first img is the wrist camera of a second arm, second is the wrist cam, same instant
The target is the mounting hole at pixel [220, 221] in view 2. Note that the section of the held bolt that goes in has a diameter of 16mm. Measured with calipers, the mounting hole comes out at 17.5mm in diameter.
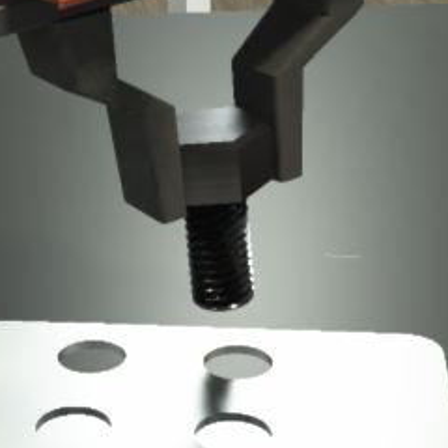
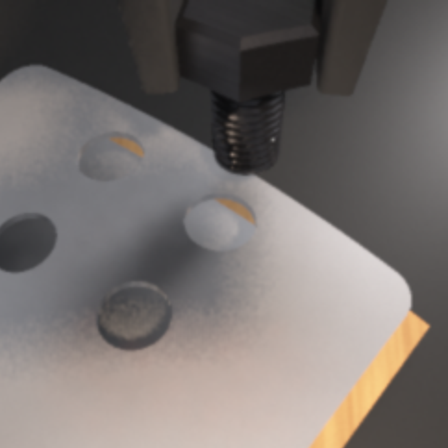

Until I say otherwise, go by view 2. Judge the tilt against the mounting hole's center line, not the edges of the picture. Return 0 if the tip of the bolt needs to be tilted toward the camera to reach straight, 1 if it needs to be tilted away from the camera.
1
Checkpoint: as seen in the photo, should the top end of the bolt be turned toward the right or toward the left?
right
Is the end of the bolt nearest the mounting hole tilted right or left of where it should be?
right
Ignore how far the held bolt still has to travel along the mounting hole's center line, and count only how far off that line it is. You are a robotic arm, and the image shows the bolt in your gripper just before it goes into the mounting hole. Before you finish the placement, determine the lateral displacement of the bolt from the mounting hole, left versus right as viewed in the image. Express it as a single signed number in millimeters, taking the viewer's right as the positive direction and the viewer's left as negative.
+3.7 mm
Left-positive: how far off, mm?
-3.7 mm
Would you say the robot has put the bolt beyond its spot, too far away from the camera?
Yes
